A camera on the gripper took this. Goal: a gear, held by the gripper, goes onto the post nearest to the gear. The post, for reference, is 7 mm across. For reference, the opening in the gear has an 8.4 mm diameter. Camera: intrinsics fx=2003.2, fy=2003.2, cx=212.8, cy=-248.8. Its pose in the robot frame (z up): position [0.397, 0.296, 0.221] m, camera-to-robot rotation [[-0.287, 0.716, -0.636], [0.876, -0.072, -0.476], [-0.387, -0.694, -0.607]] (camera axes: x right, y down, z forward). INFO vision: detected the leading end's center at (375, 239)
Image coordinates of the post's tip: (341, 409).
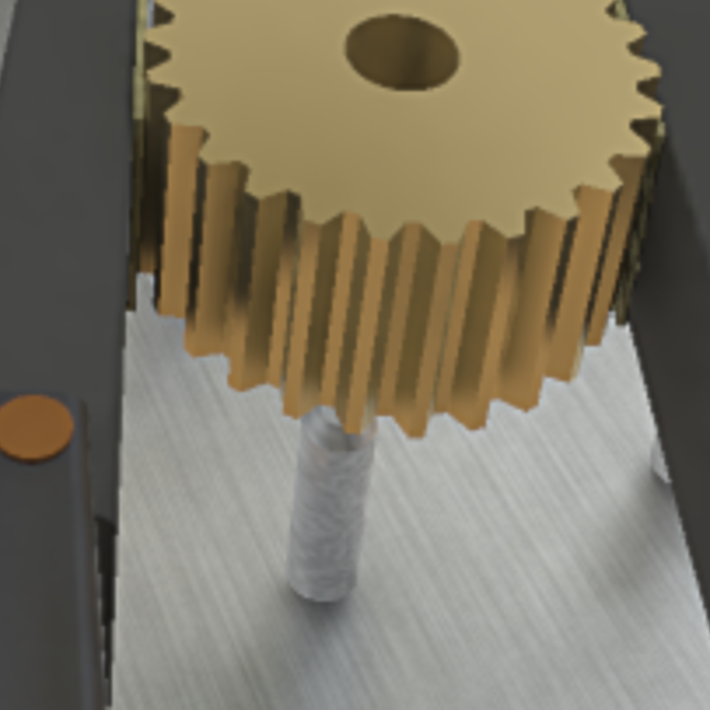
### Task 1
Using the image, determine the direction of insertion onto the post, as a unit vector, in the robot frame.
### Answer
[0.30, -0.35, -0.89]

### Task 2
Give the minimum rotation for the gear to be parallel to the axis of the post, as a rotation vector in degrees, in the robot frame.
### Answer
[1, -1, 1]

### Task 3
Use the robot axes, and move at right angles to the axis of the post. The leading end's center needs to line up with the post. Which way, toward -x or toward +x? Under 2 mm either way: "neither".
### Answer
-x

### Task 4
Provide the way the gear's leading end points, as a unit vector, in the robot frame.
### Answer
[0.28, -0.37, -0.89]

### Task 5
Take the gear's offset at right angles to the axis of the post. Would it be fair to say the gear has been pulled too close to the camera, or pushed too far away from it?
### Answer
pulled
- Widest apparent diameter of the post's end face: 42 px
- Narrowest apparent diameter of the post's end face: 33 px
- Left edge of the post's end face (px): (320, 405)
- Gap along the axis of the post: 32.4 mm
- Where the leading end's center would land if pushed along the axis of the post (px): (339, 518)
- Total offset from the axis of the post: 11.7 mm
